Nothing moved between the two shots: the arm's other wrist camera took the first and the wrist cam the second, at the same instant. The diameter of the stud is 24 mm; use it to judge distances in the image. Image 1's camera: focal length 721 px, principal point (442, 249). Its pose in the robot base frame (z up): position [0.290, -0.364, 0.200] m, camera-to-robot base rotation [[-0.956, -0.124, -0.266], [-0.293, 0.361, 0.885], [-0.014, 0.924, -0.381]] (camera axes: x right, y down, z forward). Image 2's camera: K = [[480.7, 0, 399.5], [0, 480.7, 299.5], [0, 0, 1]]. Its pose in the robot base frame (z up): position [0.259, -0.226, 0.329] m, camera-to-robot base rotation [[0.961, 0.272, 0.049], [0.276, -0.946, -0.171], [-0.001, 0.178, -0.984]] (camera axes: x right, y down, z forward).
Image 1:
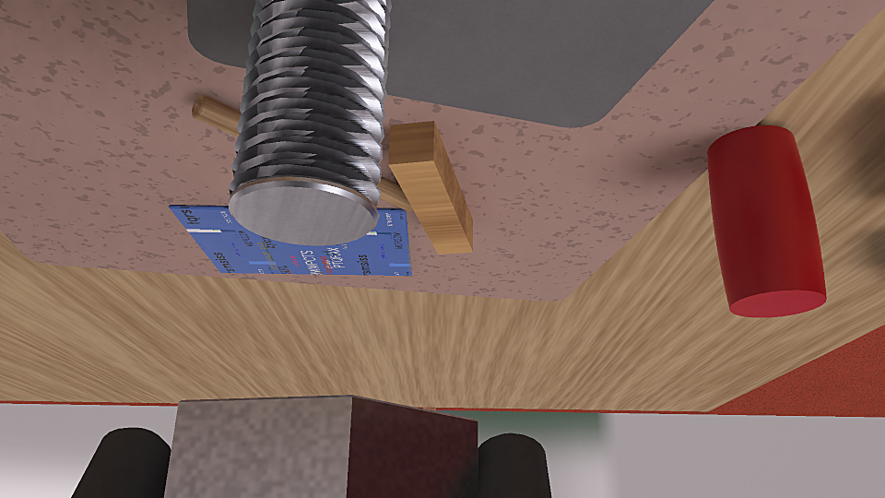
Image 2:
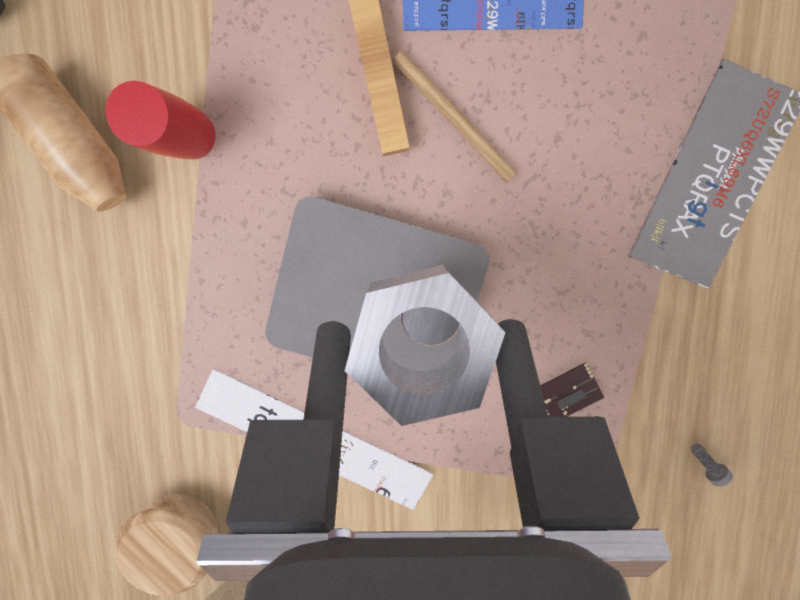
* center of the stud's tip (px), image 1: (304, 218)
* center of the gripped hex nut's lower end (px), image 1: (323, 422)
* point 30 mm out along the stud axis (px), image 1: (285, 413)
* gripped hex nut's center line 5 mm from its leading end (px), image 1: (321, 459)
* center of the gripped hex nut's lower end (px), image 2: (421, 333)
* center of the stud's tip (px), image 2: (431, 316)
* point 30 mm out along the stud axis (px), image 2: (437, 337)
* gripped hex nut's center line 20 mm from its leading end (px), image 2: (424, 351)
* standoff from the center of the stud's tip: 31.0 mm
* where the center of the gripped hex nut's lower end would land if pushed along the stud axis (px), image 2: (417, 312)
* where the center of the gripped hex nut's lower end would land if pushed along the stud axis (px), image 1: (338, 223)

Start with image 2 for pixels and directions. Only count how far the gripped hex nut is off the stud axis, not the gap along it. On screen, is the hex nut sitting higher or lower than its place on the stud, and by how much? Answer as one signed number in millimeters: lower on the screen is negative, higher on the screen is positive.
+1.5 mm

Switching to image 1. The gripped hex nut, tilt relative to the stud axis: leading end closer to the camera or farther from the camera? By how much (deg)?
0°
